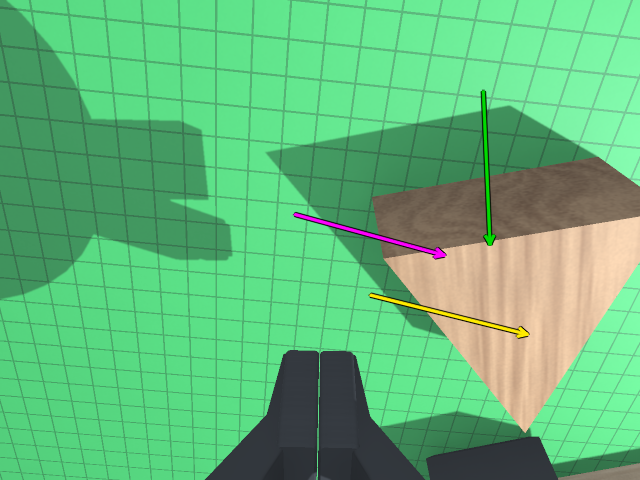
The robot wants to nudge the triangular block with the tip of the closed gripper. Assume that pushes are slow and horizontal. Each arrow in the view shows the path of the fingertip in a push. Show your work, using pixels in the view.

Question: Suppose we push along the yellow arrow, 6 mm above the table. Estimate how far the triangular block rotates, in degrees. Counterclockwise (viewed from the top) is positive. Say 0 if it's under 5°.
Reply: Center of mass: (502, 274)
Path: (370, 295) to (526, 334)
Looking along the push, its line passes 23 mm right of the center of mass.
Pushing on the right turns it counterclockwise.
Answer: 31
